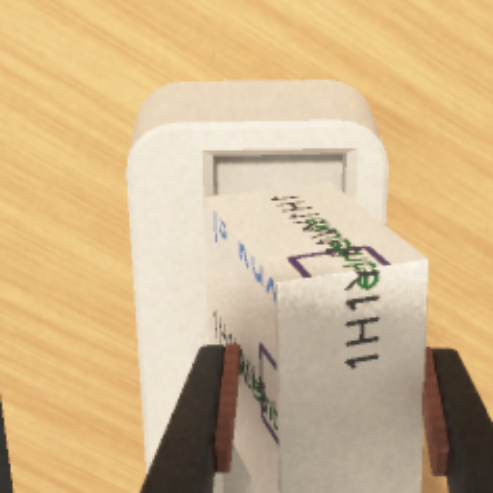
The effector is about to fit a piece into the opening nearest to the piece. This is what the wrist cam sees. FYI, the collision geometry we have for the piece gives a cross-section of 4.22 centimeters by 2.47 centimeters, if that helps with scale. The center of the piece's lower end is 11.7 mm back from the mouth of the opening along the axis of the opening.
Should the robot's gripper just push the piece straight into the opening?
Not yet. Tilt the piece's rear end 17° left and 5° to the far side, pivoting on its leading end. Move the piece 2.8 mm right and 1.1 mm to the near side. Then guide it straight in.

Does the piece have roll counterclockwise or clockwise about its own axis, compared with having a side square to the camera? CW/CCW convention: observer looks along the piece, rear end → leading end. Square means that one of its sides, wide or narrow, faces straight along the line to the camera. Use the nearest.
clockwise
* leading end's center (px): [269, 293]
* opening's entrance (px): [280, 258]
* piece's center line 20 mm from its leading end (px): [305, 338]
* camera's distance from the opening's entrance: 21.0 cm
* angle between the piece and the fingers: 22°
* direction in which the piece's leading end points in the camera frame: [-0.35, -0.29, 0.89]
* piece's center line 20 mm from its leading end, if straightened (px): [273, 352]
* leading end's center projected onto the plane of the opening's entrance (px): [267, 264]
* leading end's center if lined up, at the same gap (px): [283, 287]
